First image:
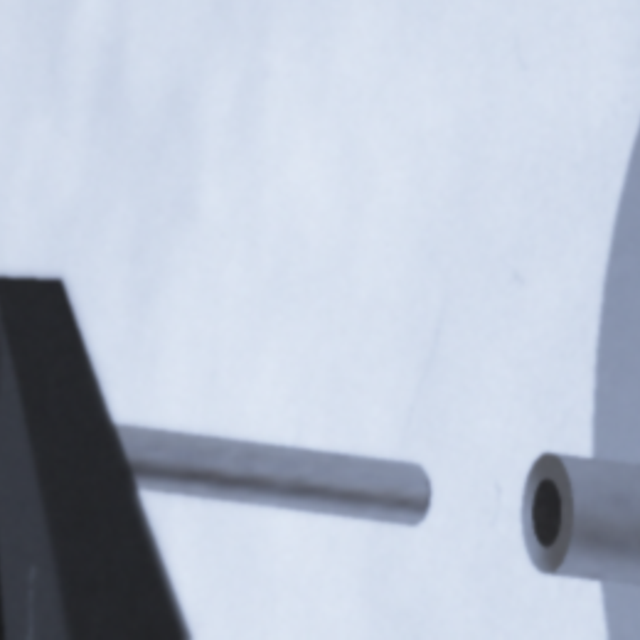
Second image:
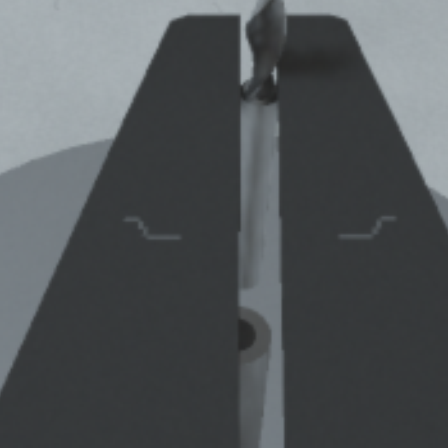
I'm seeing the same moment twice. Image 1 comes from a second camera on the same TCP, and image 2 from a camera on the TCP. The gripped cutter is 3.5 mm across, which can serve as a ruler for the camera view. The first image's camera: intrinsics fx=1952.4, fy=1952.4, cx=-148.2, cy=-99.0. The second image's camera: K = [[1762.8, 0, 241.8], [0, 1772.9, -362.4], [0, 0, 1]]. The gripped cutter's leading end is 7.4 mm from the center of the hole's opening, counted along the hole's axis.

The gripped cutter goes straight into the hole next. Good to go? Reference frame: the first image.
Yes. It's lined up and straight, so slide it straight in.
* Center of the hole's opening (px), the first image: (546, 512)
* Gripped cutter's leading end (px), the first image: (421, 495)
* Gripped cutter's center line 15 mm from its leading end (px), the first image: (163, 461)
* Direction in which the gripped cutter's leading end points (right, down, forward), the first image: [0.99, 0.15, 0.07]
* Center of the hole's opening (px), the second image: (236, 334)
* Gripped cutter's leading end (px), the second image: (241, 277)
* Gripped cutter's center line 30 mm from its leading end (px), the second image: (266, 18)
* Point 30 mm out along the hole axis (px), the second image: (259, 87)
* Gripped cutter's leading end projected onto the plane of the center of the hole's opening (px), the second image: (236, 334)
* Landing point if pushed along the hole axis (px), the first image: (546, 511)
